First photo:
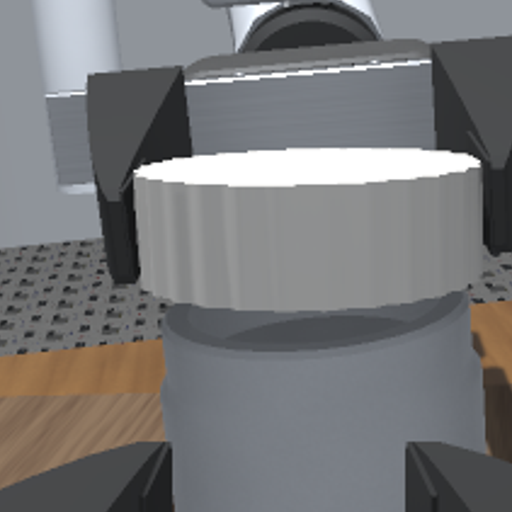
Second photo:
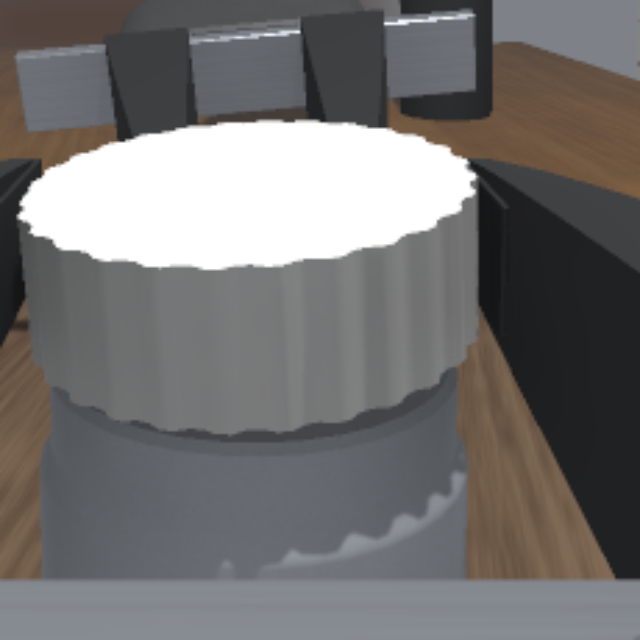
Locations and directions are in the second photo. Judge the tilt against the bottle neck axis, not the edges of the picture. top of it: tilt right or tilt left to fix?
right

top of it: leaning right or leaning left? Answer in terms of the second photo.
left

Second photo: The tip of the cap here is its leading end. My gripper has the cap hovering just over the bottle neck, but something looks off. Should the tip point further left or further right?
Further left.

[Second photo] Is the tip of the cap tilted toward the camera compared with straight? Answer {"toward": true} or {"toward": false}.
{"toward": false}

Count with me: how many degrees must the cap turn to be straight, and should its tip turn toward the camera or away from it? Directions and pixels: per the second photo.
5 degrees, toward the camera.
